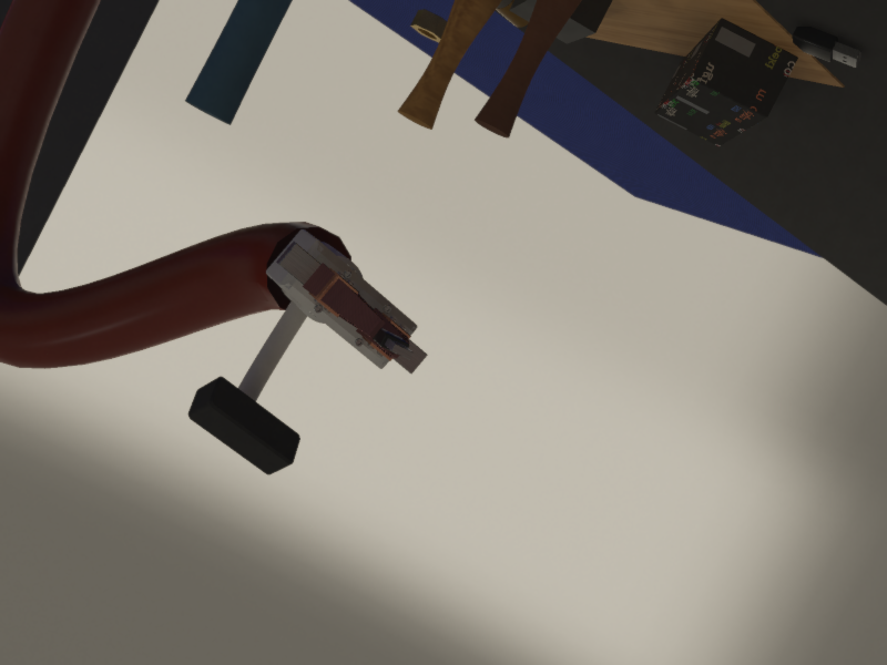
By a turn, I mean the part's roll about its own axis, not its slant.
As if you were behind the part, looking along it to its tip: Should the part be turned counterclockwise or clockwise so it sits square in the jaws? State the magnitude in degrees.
counterclockwise, 13 degrees
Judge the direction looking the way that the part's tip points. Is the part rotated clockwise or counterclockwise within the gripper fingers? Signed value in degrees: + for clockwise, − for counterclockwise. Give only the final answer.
13
